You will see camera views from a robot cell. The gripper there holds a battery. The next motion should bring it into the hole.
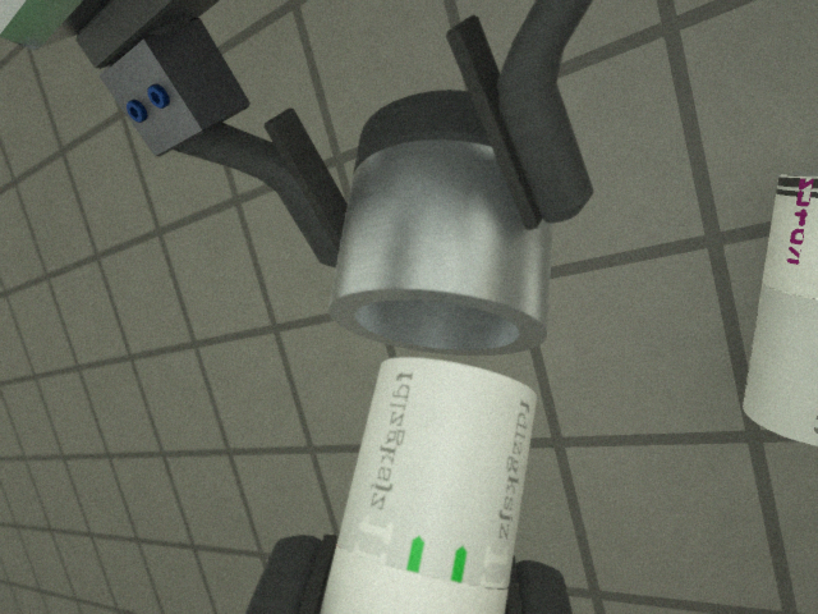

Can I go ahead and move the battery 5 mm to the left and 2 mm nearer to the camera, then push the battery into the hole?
Not yet. Tilt the battery's rear end 5.3 deg to the right, pivoting on its leading end. Then make that move, and push it straight in.
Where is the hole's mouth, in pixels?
(436, 327)
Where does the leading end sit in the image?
(457, 380)
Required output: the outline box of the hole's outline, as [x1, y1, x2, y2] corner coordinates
[355, 299, 518, 349]
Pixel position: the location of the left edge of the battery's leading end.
(381, 364)
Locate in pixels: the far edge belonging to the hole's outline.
(435, 348)
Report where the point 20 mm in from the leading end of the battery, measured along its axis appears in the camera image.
(432, 505)
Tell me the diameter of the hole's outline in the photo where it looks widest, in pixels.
164
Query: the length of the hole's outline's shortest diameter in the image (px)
47
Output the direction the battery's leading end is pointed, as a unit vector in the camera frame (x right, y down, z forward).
[0.22, -0.92, 0.31]
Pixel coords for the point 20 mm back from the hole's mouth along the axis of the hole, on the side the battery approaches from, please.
(421, 449)
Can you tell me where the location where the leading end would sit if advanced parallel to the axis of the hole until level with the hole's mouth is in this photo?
(462, 333)
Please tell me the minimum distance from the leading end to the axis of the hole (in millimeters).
5
